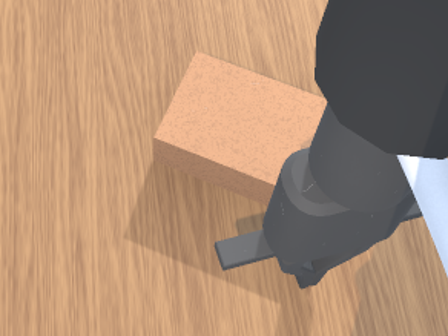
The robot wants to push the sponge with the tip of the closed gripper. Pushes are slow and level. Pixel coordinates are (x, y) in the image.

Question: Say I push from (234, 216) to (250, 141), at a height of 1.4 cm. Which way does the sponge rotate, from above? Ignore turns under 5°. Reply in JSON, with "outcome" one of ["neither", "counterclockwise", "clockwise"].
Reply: {"outcome": "neither"}
